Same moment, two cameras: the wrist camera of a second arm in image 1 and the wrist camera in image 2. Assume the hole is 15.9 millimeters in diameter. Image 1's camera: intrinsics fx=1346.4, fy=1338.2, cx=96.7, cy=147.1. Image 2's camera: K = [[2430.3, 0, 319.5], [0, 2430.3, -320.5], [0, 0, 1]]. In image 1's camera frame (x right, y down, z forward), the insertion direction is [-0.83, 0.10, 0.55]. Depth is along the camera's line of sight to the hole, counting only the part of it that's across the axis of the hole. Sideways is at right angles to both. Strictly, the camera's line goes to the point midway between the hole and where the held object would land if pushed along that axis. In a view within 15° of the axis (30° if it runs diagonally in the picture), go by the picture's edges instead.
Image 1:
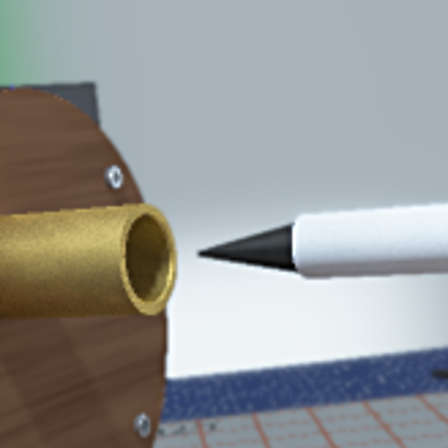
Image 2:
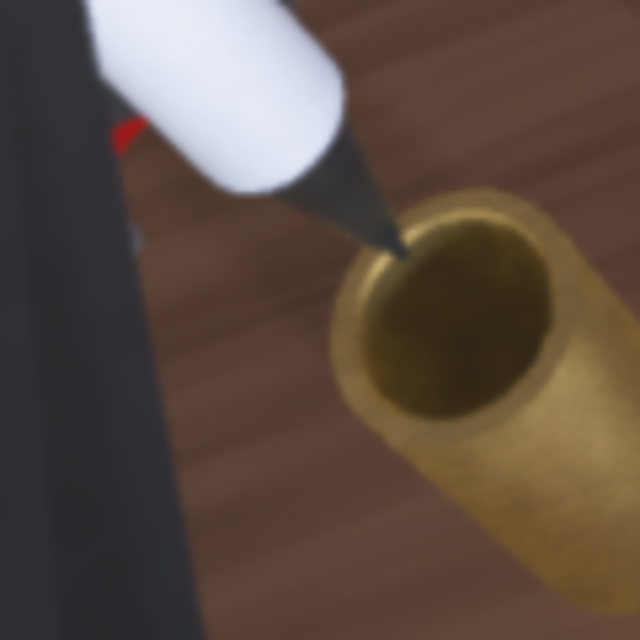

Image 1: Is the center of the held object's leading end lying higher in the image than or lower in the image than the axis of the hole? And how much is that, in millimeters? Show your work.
Leading end at [197, 254], hole at [149, 259]
Gap along the axis ≈ 10.5 mm
Pushed straight in, it lands at [147, 257]
Its miss has a component of 2.2 px up in the image
Scale that way ≈ 5.48 px/mm
Offset = 2.2 / 5.48 = 0.4 mm
=> 0.4 mm higher
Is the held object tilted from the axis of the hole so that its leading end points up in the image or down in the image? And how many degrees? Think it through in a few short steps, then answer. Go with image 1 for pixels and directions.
Leading end at [197, 254]
30 mm back along its center line: [355, 244]
If it were straight, that would be at [355, 244]
The difference has a component of 0.0 px up in the image
At about 6.04 px/mm, that's 0.0 / 6.04 = 0.0 mm
Its tail end leans asin(0.0 / 30) = 0° that way
=> 0°
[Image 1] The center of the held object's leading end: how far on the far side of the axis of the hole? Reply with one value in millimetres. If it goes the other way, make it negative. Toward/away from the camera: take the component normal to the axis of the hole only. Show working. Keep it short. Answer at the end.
Image 1: leading end at [197, 254], hole at [149, 259]
Image 2: leading end at [402, 254], hole at [452, 313]
Let g be the gap along the axis, d the offset away from image 1's camera, and s the offset downward in image 1
s ≈ -0.4 mm
In image 1 it looks 8.5 mm out along the axis: 0.85 g + 0.52 d = 8.5
In image 2 it looks 0.5 mm across the axis (right is positive): -0.81 d + 0.58 s = 0.5
Solving: g = 10.6 mm, d = -0.9 mm
=> -0.9
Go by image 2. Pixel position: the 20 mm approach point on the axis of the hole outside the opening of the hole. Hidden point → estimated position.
[333, 192]
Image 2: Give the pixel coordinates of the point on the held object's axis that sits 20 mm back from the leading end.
[274, 122]
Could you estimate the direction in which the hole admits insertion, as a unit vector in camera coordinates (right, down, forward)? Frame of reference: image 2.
[0.45, 0.59, 0.67]
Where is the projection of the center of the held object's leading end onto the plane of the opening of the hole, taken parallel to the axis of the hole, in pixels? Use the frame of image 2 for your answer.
[462, 315]
